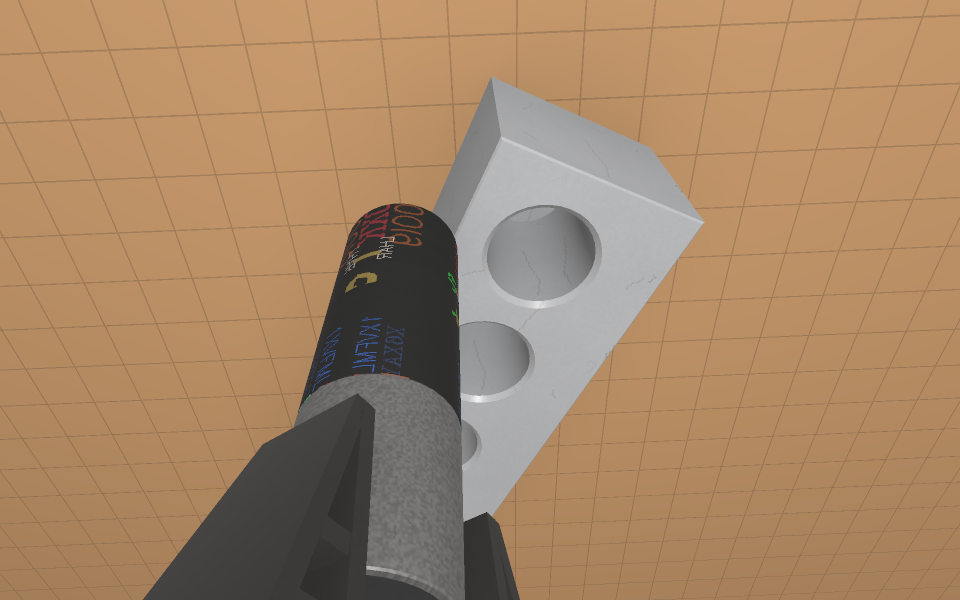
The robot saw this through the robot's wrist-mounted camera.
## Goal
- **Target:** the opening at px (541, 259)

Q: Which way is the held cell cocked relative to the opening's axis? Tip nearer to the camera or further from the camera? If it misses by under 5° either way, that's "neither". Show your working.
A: If it were straight, the held cell would be seen about 31° from end-on
It's seen about 31° from end-on
Its tail end leans 31 - 31 = 0°
Answer: neither
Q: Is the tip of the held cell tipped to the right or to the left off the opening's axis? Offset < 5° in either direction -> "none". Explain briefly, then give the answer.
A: Tip at [402, 252]
50 mm back along its center line: [375, 462]
If it were straight, that would be at [370, 461]
The difference has a component of 5.4 px to the right
At about 8.25 px/mm, that's 5.4 / 8.25 = 0.7 mm
Its tail end leans asin(0.7 / 50) = 1° that way, so its tip points to the left
Answer: none
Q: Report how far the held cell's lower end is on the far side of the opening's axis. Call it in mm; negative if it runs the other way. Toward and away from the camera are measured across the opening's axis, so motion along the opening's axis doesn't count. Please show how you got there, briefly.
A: Tip at [402, 252], opening at [541, 259]
Gap along the axis ≈ 1.4 mm
Pushed straight in, it lands at [403, 248]
Its miss has a component of 15.7 px nearer to the camera
Scale that way ≈ 4.44 px/mm
Offset = 15.7 / 4.44 = 3.5 mm
Answer: -3.5
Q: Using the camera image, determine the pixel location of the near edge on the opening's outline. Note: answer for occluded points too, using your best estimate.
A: [543, 210]
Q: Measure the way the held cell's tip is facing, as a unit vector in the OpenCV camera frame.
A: [-0.04, -0.57, 0.82]
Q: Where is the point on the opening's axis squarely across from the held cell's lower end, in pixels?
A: [542, 263]
